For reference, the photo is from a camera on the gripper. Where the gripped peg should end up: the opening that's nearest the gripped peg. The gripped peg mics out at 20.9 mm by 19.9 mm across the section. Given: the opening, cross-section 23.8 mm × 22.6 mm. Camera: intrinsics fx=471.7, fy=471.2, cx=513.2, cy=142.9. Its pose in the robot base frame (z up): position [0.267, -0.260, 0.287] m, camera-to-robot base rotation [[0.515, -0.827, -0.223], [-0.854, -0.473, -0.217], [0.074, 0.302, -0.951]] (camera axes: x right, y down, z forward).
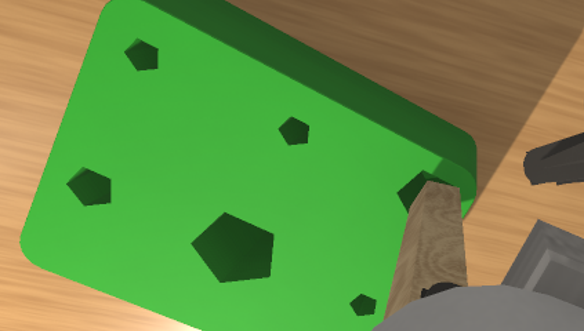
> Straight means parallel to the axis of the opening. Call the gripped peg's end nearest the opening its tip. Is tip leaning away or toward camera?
away

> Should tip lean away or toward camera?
toward

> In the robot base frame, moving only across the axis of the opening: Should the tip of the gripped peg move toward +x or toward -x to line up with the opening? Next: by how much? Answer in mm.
2 mm -x

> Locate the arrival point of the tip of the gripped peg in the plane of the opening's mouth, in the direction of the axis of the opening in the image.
[438, 200]

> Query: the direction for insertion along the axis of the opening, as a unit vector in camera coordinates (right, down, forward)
[-0.07, -0.30, 0.95]

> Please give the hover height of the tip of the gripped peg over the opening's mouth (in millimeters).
4

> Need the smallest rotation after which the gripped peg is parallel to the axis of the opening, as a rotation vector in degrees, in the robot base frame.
[0, -7, 0]

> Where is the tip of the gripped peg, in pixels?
[438, 204]

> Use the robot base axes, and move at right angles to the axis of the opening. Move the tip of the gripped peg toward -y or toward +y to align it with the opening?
+y

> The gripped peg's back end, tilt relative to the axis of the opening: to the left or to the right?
right

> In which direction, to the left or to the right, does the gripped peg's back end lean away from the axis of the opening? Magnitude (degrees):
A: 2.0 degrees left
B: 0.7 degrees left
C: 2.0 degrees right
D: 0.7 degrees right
C

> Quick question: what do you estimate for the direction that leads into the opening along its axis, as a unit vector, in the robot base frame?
[0.00, 0.00, -1.00]

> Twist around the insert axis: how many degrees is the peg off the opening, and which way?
14.2°, counterclockwise

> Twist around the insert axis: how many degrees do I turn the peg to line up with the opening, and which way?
14.2°, clockwise

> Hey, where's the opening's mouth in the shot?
[427, 198]

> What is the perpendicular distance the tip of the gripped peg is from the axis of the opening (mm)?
5

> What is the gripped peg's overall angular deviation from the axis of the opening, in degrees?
7.2
